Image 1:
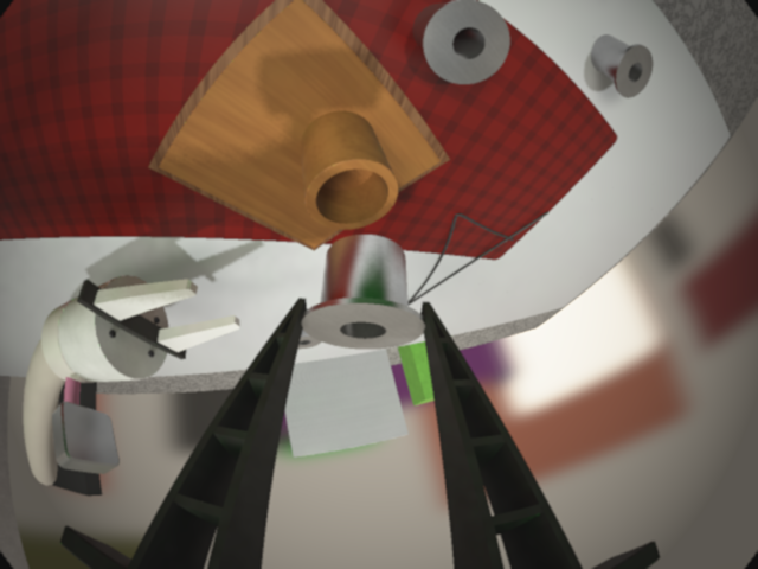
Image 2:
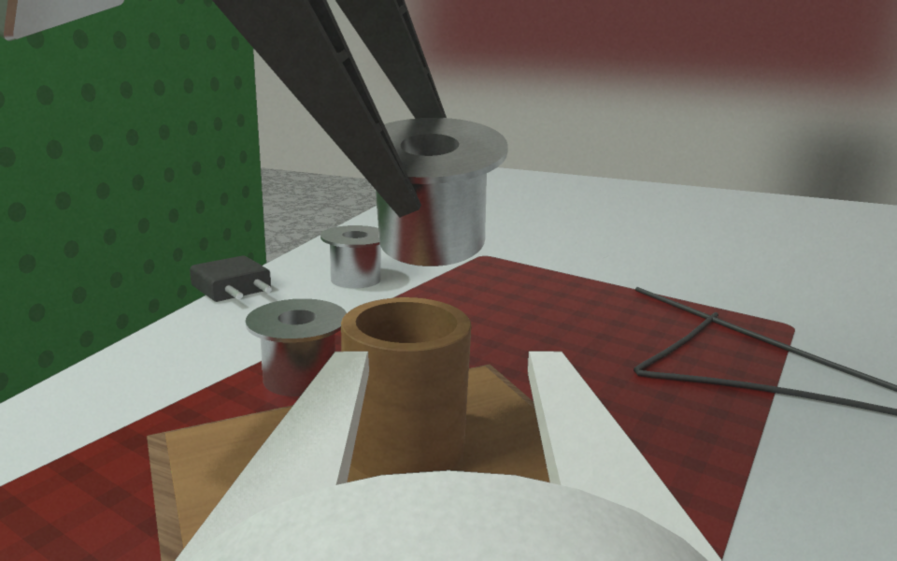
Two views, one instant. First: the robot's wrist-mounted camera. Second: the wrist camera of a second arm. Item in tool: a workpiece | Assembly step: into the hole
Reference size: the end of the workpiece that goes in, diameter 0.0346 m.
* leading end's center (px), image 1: (365, 260)
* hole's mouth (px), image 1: (352, 198)
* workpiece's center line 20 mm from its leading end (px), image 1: (364, 301)
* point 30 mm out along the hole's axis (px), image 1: (365, 247)
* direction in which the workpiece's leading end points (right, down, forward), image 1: [0.01, -0.86, 0.50]
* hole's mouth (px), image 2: (406, 321)
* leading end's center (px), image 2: (432, 238)
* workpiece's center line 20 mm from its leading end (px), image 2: (430, 182)
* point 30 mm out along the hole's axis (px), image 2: (408, 237)
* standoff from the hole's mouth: 30.7 mm
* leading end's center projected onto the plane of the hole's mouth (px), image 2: (429, 323)
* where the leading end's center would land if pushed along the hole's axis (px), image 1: (352, 210)
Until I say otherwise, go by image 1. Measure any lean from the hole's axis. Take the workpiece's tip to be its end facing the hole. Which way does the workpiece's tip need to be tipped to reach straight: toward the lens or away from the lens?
Toward the lens, by 2°.
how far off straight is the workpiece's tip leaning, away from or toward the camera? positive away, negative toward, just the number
+2°
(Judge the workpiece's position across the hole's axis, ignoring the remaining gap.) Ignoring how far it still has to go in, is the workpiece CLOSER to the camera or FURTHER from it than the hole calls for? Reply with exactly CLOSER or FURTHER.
FURTHER
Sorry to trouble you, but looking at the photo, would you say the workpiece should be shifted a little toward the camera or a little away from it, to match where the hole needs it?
toward
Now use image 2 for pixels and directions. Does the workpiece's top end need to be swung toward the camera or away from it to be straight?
The top end needs to be swung away from the camera.
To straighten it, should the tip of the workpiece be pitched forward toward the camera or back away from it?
The tip should be pitched forward toward the camera.
